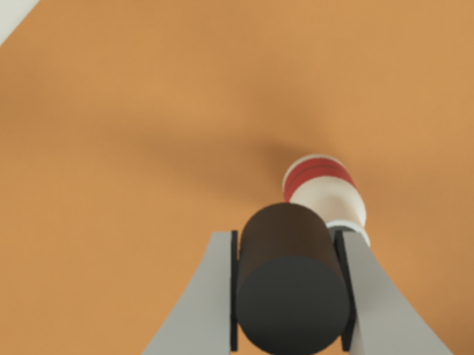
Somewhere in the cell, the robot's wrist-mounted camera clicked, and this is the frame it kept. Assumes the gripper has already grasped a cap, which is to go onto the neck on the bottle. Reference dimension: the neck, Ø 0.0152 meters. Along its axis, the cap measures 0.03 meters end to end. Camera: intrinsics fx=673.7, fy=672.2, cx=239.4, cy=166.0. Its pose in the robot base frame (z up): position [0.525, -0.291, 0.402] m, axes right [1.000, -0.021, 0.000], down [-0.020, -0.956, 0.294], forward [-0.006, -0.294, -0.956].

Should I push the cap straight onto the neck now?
No. Move the cap 11.5 mm right and 8.4 mm farther from the camera. Then slide it straight on.
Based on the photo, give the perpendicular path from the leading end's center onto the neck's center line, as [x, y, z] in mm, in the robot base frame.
[13.1, -5.5, 0.0]
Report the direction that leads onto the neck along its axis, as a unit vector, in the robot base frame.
[0.00, 0.00, -1.00]
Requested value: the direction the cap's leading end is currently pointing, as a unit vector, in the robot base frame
[0.02, -0.03, -1.00]
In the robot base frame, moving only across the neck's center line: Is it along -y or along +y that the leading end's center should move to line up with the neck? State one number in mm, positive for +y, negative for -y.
-5.5
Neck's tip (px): [338, 249]
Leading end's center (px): [285, 245]
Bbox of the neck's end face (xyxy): [306, 219, 370, 278]
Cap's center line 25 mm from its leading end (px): [291, 296]
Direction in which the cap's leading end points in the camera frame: [0.02, -0.27, 0.96]
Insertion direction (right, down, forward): [0.00, -0.29, 0.96]
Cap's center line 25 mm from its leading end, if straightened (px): [294, 299]
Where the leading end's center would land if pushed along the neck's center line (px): [282, 229]
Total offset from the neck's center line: 14.2 mm
